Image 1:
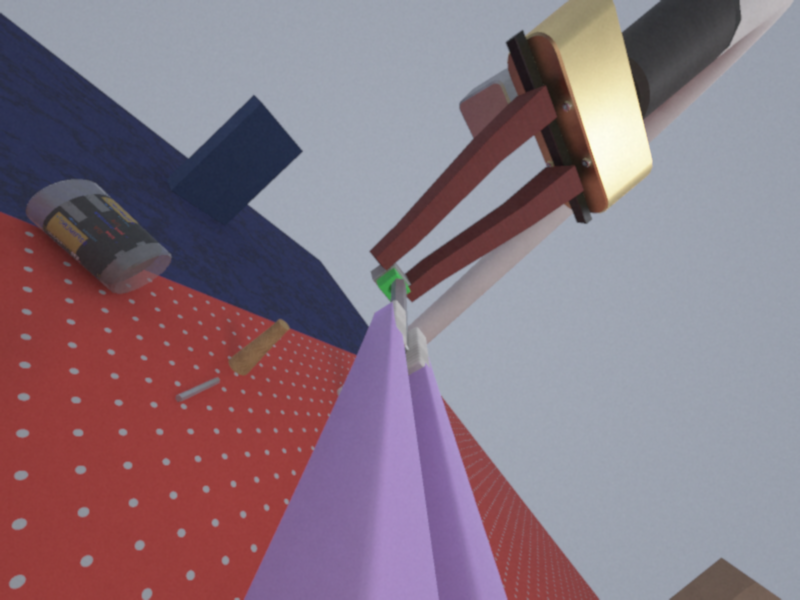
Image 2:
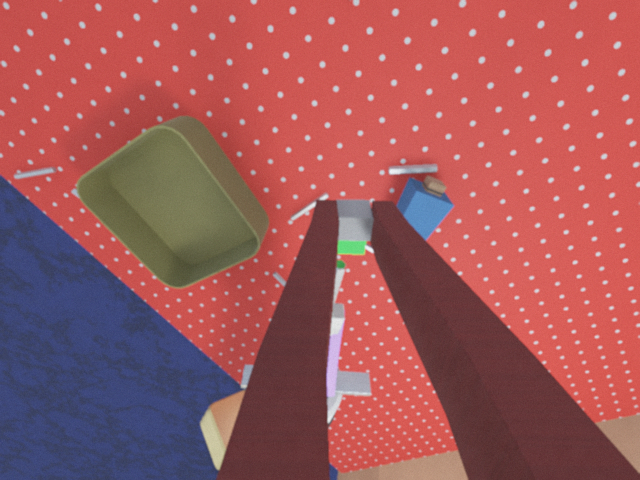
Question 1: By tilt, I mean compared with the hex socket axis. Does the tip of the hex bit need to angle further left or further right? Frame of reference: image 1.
Further left

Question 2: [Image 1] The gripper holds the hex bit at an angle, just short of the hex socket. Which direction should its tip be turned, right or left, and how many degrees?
Left, 9 degrees

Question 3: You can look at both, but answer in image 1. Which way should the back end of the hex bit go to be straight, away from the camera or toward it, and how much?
Away from the camera, 4 degrees.

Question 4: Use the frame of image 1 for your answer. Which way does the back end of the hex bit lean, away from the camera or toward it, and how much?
Toward the camera, 4 degrees.

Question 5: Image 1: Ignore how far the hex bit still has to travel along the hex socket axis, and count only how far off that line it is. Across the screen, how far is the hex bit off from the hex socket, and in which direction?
3.2 mm to the right

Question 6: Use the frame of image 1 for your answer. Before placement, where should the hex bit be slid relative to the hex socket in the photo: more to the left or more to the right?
It should be slid more to the left.

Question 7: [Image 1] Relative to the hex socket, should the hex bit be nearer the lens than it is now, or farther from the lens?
Farther

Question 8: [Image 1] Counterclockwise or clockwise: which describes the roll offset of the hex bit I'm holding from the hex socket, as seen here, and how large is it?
Clockwise, 12°.

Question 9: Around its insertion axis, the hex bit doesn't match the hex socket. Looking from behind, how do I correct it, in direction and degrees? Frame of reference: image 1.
Counter-clockwise by 12°
